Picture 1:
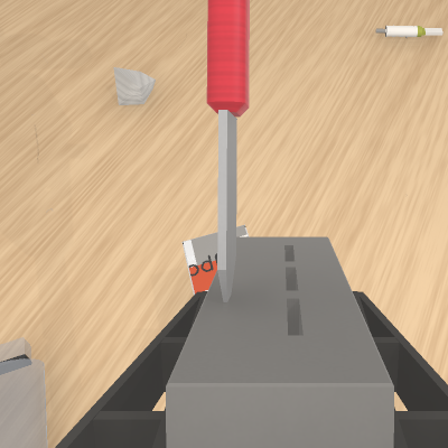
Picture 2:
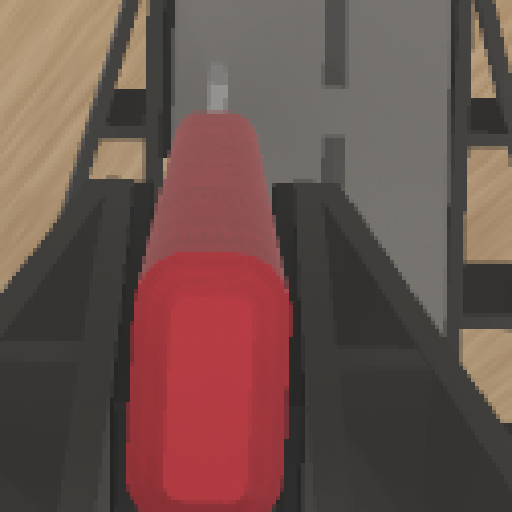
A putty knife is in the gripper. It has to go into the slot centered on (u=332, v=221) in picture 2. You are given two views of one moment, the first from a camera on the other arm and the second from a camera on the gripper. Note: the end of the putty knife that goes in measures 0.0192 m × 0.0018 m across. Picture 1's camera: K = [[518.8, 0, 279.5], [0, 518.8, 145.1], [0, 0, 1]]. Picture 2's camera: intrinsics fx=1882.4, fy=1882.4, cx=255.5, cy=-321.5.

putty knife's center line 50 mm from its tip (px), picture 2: [213, 196]
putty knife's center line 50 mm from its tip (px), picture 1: [228, 71]
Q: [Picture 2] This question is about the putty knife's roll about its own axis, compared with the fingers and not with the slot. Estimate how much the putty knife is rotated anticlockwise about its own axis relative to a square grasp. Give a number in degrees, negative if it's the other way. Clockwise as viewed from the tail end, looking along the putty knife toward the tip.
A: -1
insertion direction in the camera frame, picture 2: [-0.02, 0.06, 1.00]
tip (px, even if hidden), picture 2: [214, 141]
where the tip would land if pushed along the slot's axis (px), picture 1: [227, 299]
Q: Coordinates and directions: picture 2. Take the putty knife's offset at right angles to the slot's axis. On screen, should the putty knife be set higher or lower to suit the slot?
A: lower
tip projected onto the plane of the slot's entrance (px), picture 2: [214, 140]
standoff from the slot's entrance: 0.0 cm
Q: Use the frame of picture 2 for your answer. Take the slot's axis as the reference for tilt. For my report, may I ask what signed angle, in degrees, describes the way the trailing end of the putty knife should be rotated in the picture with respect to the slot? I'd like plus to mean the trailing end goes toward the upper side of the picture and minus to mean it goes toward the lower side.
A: -5°
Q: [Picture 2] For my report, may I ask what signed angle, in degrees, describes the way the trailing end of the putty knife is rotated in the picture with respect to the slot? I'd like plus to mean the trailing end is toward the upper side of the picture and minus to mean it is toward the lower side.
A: +5°
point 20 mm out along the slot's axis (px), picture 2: [342, 263]
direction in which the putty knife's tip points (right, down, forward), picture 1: [0.00, 1.00, -0.04]
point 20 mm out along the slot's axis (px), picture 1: [294, 216]
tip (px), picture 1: [227, 298]
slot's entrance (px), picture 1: [294, 315]
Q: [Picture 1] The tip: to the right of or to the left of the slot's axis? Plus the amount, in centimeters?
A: left, 1.4 cm
